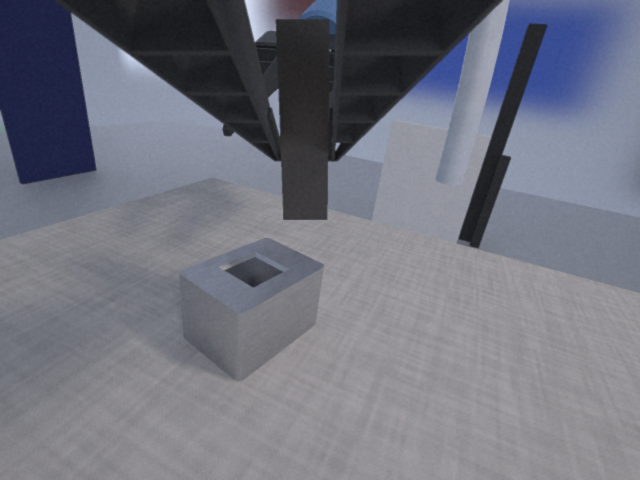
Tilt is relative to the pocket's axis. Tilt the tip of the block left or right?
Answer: Left
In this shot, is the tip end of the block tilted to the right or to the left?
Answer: It's tilted to the right.
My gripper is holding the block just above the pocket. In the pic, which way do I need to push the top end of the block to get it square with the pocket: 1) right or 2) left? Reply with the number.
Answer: 1
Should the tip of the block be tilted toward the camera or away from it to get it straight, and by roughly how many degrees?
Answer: Away from the camera, 5°
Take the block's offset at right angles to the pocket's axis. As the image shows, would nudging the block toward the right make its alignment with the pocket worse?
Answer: Yes
